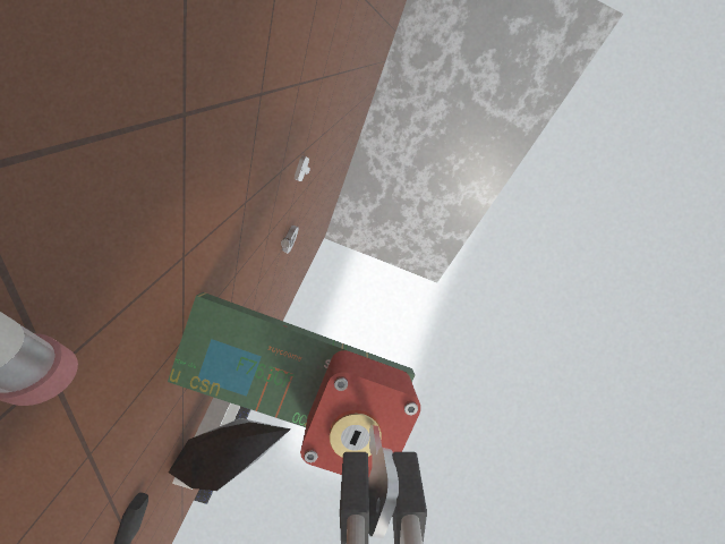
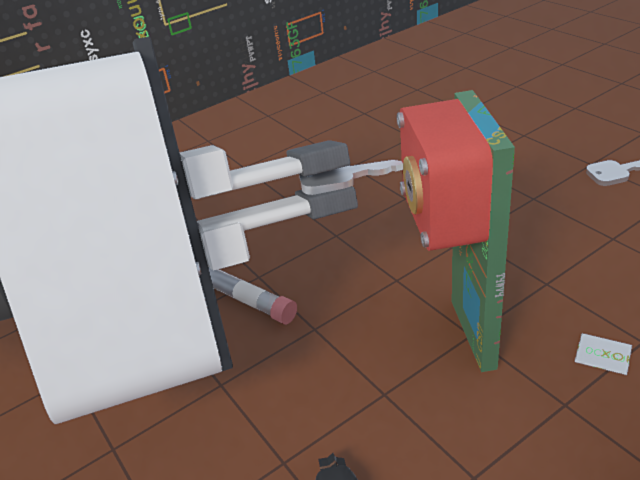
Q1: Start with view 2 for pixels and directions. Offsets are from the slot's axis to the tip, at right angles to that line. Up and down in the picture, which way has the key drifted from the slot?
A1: Up
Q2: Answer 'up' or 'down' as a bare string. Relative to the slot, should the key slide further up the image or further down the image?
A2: down
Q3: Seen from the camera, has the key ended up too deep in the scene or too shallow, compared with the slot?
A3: Too deep
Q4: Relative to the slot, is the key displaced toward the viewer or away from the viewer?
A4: Away from the viewer
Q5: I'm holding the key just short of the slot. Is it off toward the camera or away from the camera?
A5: It's off away from the camera.
